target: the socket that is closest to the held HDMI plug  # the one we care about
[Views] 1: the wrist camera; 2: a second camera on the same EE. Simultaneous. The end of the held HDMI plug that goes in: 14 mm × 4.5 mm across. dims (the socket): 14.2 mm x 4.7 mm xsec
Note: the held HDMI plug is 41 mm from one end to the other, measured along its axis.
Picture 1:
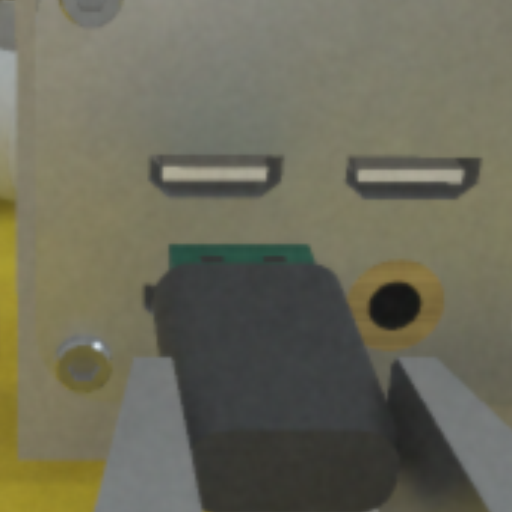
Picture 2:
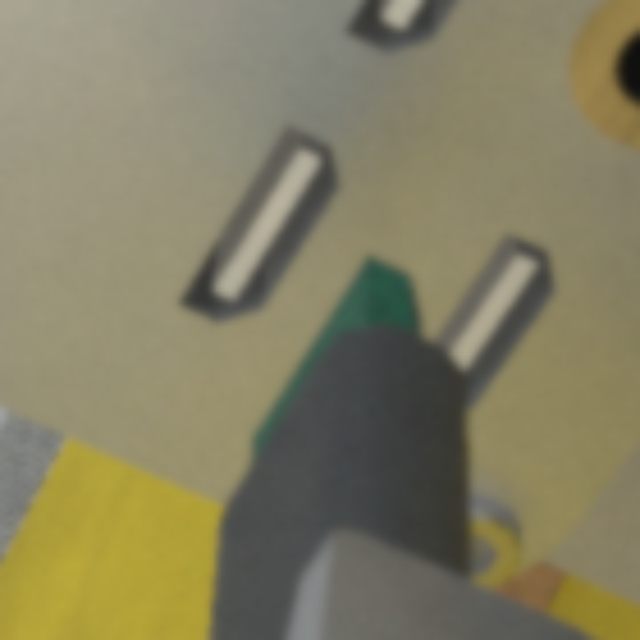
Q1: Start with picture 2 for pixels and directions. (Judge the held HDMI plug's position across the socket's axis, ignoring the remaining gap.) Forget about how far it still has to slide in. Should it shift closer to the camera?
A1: Yes

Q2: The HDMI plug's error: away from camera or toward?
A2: Away from the camera.

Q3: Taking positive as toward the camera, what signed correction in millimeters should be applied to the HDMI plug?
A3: +1 mm

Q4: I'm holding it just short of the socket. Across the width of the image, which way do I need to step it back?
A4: To the left.
